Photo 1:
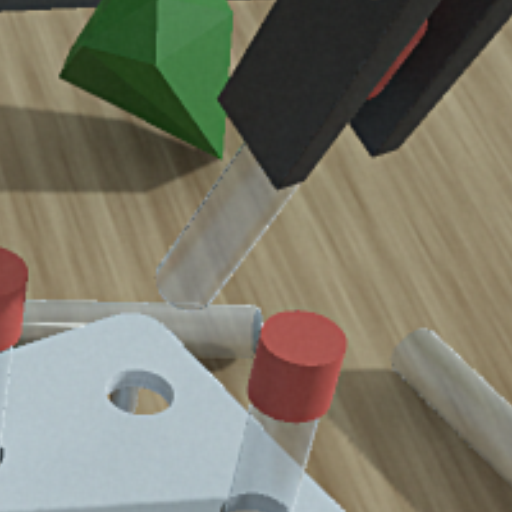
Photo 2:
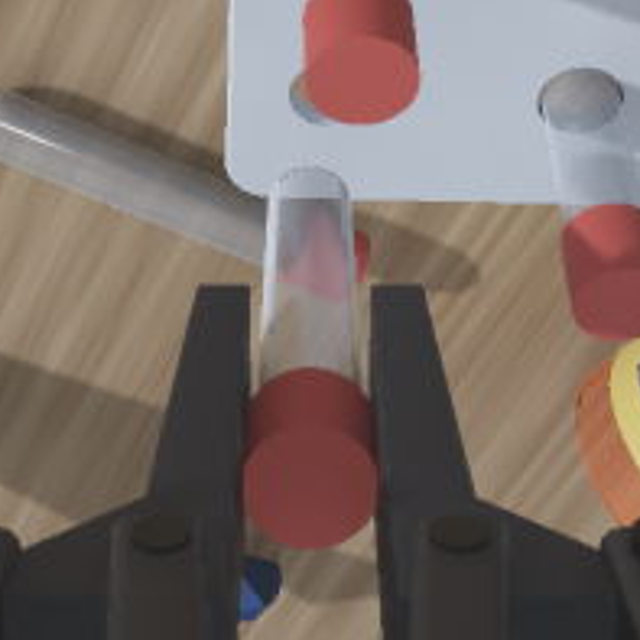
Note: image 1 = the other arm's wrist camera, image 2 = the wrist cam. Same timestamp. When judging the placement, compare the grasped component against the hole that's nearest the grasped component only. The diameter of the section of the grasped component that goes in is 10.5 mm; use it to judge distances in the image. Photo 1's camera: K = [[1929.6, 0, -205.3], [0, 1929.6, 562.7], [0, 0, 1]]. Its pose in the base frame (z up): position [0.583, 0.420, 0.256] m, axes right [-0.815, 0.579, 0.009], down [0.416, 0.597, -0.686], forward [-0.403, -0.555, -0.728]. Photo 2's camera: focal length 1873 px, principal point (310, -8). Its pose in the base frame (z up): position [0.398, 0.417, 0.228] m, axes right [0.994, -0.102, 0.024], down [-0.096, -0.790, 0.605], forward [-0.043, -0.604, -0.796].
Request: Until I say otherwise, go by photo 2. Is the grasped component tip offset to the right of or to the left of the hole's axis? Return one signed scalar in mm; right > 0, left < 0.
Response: -3.5
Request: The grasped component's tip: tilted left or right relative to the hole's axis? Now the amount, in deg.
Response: Right, 1 degree
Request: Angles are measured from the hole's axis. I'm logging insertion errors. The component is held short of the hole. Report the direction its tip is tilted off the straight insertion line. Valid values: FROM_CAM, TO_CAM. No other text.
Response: FROM_CAM
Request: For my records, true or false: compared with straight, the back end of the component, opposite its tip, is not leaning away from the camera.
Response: True
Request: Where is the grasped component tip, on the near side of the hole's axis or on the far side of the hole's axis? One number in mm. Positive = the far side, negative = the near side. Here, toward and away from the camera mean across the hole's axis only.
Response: -1.9
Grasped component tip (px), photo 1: (183, 285)
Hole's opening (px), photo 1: (139, 392)
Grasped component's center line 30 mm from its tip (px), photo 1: (260, 178)
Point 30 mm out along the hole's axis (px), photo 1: (165, 252)
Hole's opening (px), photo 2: (332, 94)
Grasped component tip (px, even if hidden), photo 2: (310, 203)
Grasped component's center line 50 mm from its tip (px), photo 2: (310, 392)
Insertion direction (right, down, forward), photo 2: [-0.02, -0.61, 0.80]
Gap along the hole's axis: 23.1 mm
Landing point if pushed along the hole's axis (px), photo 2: (306, 84)
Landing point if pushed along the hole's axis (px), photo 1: (162, 391)
